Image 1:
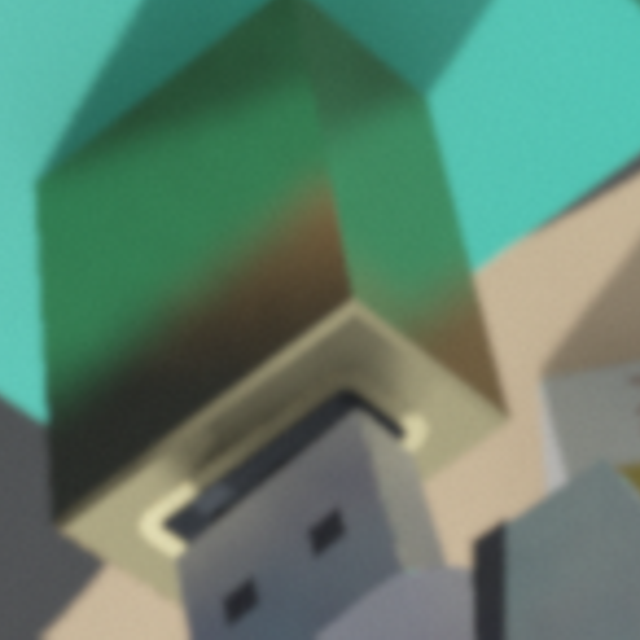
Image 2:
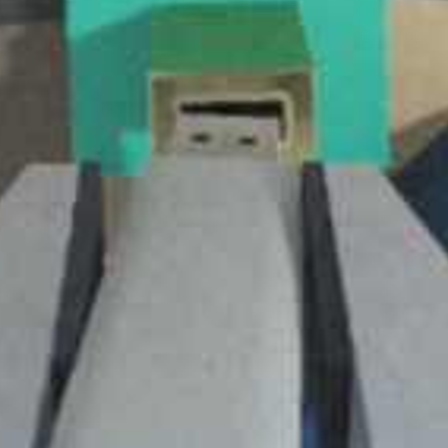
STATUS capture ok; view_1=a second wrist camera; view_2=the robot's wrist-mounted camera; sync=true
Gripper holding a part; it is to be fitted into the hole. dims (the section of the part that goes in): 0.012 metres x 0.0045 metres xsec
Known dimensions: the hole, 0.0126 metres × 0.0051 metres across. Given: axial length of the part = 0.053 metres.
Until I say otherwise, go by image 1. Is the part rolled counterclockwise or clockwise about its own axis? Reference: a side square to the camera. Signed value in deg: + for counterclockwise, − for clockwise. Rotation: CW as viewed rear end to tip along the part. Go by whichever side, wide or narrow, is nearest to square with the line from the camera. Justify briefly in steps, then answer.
Across its tip, its midline runs from (200, 579) to (386, 428)
Square to the camera, that would run from (172, 539) to (411, 468)
So it's rolled about 29° counterclockwise
Answer: +29

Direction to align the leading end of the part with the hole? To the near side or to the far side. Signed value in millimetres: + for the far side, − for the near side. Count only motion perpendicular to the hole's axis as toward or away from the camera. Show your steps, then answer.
Image 1: tip at (292, 504), hole at (283, 478)
Image 2: tip at (228, 133), hole at (232, 121)
Let g be the gap along the axis, d the offset away from image 1's camera, and s the offset to the right in image 1
s ≈ 0.2 mm
In image 1 it looks 1.3 mm out along the axis: 0.75 g + 0.66 d = 1.3
In image 2 it looks 1.3 mm out along the axis: 0.41 g - 0.73 d - 0.55 s = 1.3
Solving: g = 2.3 mm, d = -0.6 mm
Answer: +0.6

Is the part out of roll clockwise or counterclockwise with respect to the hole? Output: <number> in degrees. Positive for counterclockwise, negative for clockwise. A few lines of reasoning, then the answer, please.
Across its tip, its midline runs from (200, 579) to (386, 428)
Matched to the hole, that would run from (202, 580) to (383, 426)
So it's rolled about 2° clockwise
Answer: -2

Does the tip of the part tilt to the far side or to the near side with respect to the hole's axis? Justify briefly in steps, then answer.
If it were straight, the part would be seen about 49° from end-on
It's seen about 44° from end-on
Its rear end leans 49 - 44 = 5° to the near side, so its tip points to the far side
Answer: far side
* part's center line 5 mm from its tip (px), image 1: (311, 579)
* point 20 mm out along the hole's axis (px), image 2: (238, 209)
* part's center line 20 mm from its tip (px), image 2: (211, 233)
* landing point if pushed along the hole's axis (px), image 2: (228, 125)
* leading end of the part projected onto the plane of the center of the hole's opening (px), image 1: (287, 468)
